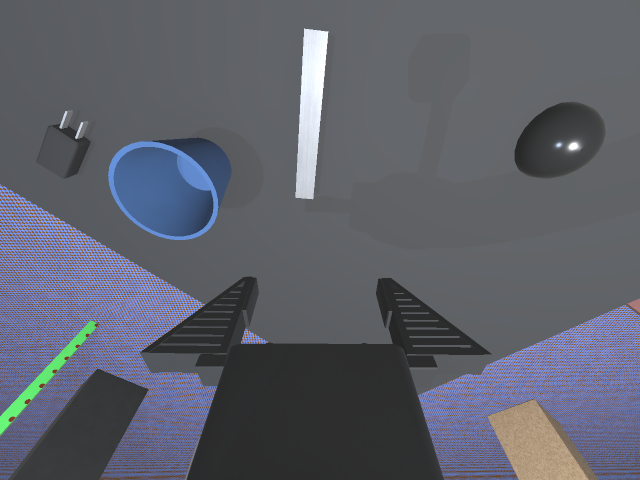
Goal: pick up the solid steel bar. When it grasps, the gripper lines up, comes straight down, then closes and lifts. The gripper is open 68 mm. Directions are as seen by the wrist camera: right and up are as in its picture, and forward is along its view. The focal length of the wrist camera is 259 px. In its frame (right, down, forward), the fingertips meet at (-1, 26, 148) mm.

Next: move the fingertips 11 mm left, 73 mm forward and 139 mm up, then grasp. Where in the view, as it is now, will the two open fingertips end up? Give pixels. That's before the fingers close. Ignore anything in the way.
(265, 106) and (344, 108)

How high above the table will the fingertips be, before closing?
10 mm

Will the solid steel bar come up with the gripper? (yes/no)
yes
